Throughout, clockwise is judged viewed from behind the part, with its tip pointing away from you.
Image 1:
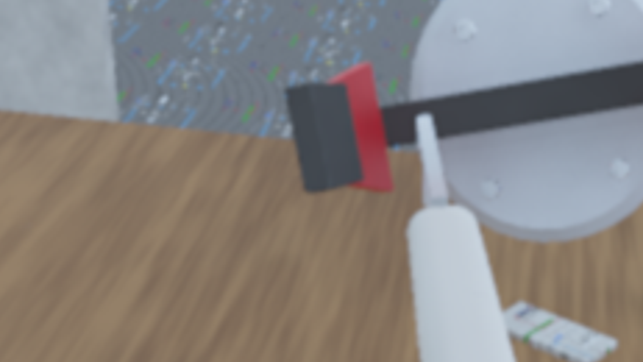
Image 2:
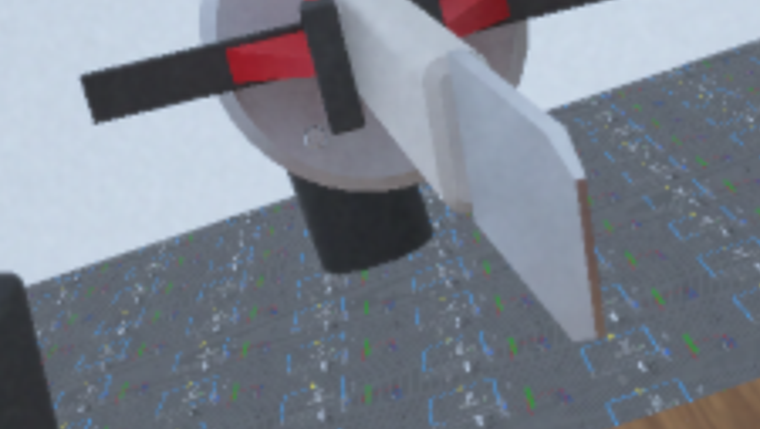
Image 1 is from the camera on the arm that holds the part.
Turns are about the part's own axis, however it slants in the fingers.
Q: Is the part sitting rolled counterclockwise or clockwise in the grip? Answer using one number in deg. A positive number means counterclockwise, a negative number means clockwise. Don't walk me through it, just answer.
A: 3.6
